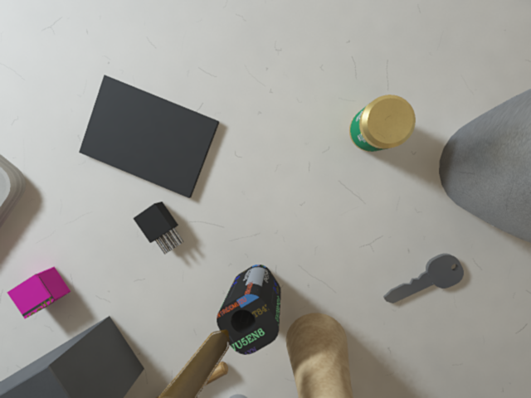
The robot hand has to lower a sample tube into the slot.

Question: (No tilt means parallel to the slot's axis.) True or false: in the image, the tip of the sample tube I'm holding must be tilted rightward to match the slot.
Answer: False
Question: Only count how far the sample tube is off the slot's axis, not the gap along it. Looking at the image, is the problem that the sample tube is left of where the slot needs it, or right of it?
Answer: It's left of it.
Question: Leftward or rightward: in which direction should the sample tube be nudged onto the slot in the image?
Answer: Rightward
